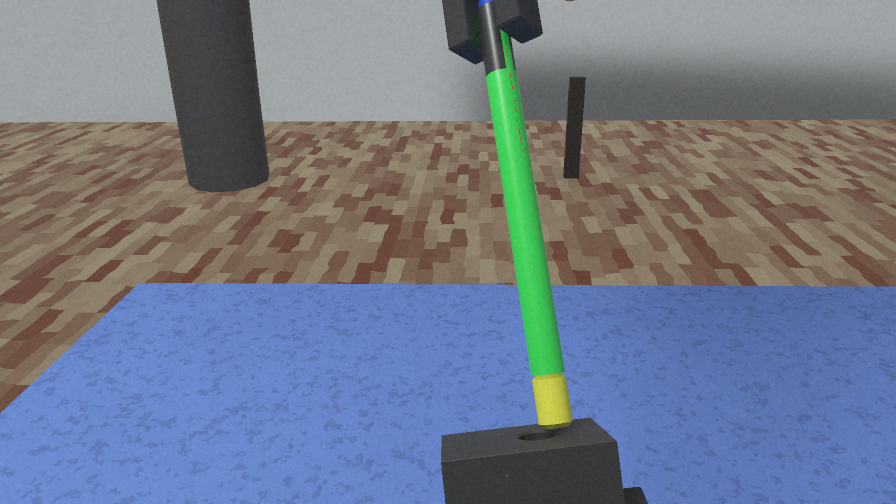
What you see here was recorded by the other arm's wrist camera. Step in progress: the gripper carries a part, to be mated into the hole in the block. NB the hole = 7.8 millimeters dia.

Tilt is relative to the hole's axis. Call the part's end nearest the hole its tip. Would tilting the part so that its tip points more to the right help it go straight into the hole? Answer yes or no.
no
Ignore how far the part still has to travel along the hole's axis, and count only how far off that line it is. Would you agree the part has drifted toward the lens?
No
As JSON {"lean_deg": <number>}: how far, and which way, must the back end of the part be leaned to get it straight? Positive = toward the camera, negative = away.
{"lean_deg": 6}
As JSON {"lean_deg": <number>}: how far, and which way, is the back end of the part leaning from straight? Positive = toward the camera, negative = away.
{"lean_deg": -6}
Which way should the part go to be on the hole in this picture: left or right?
left
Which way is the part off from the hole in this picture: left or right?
right
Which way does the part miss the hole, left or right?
right
